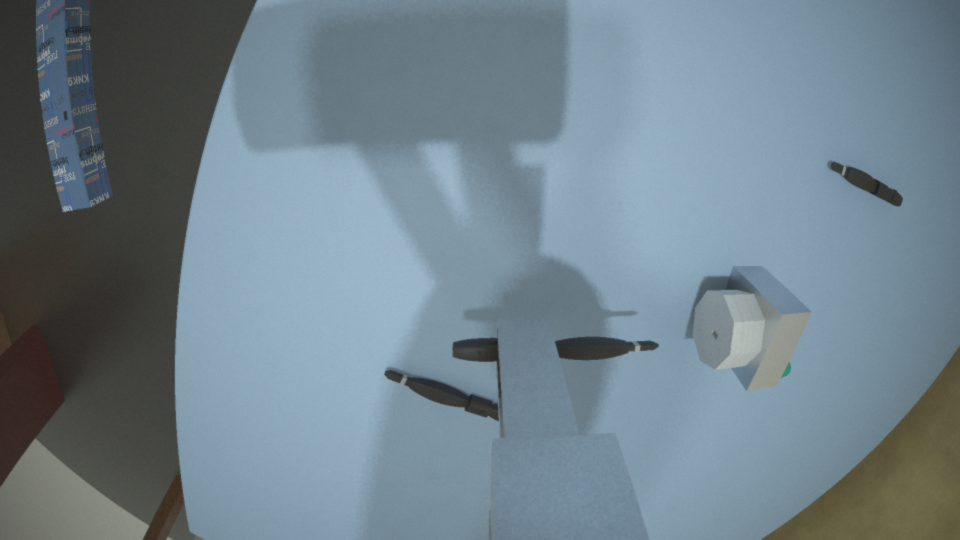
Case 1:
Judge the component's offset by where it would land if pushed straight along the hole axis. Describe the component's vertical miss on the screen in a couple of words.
Too far down
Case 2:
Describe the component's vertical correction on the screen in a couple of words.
Move it up
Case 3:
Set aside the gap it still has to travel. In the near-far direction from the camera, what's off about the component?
It's too near the camera.
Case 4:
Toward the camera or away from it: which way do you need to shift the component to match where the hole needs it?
Away
